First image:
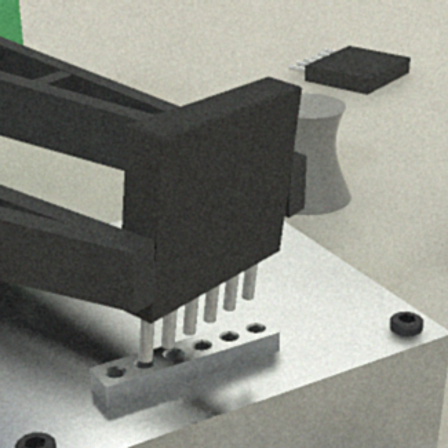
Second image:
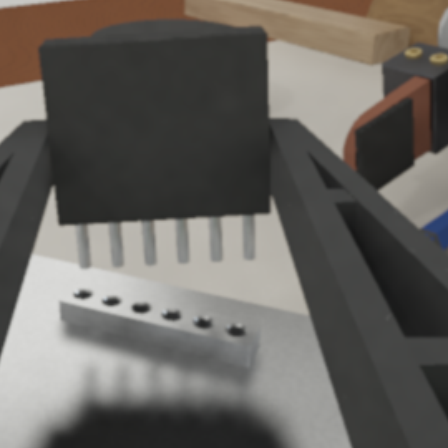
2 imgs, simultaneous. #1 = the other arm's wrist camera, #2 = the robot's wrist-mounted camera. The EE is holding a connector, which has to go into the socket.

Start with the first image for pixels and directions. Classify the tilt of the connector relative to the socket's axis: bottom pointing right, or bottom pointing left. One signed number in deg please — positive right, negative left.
-5
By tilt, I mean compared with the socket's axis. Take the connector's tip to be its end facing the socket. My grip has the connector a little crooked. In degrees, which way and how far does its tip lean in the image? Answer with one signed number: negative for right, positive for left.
5°
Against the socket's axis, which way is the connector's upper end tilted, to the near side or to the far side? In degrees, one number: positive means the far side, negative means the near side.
0
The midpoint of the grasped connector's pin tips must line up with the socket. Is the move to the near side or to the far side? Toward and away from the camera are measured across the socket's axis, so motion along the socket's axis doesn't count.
Far side
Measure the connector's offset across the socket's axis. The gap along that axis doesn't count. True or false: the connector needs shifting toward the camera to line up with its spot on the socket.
False
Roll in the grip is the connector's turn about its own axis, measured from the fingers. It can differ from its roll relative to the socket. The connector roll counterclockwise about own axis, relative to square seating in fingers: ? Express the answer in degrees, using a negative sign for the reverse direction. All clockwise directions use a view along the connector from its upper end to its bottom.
0
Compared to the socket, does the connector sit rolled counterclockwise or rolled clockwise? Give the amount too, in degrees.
23° counterclockwise
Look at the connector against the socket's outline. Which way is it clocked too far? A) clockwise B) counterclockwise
B
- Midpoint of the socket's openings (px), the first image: [188, 349]
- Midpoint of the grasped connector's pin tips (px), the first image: [199, 326]
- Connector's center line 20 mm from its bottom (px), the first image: [210, 206]
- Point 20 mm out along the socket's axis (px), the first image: [185, 235]
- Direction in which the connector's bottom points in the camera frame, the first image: [-0.10, 0.85, 0.52]
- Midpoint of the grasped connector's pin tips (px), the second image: [167, 262]
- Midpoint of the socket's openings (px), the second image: [156, 311]
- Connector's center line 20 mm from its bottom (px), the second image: [159, 138]
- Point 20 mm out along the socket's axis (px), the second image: [155, 193]
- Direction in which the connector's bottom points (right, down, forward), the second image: [0.07, 0.95, 0.30]
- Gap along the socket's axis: 6.4 mm
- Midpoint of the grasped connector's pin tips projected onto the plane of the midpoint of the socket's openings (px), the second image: [167, 297]
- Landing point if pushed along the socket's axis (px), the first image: [200, 361]
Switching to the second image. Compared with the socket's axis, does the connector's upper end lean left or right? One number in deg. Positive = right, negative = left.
-3
